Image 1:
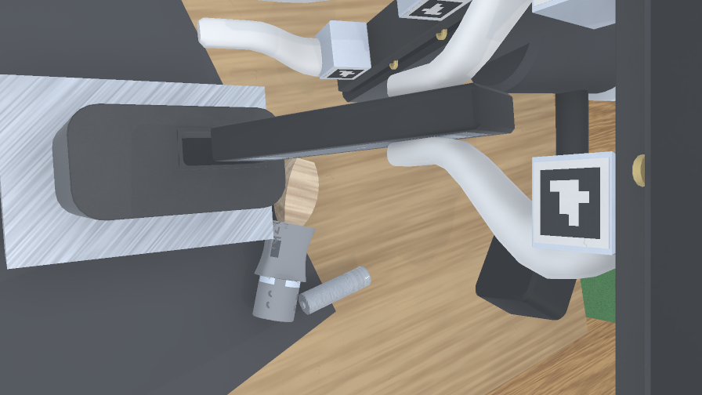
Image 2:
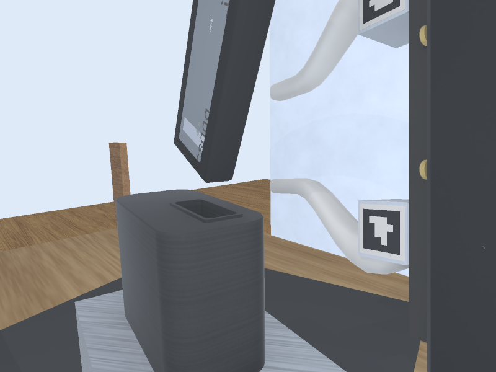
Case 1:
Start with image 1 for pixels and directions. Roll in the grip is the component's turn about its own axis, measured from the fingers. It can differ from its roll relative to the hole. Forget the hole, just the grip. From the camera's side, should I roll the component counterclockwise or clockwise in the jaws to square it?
clockwise
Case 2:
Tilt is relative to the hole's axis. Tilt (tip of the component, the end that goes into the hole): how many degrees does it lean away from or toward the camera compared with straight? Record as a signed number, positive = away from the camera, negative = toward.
-24°
